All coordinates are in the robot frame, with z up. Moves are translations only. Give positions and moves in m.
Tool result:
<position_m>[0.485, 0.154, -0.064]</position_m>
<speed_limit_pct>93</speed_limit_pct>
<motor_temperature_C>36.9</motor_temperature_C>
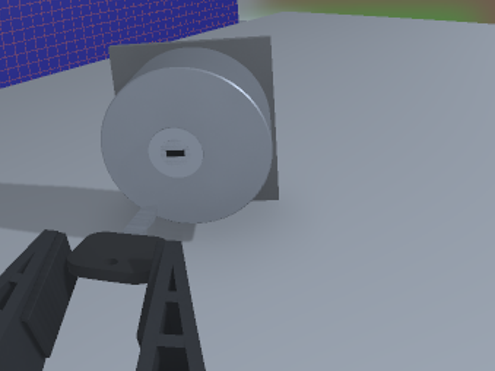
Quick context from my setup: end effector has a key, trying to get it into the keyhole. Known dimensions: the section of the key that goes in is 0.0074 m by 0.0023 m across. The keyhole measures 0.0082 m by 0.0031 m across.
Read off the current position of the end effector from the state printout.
[0.485, 0.154, -0.064]
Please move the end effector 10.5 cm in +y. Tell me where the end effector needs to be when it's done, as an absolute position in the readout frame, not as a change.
[0.485, 0.259, -0.064]
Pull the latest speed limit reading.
93%
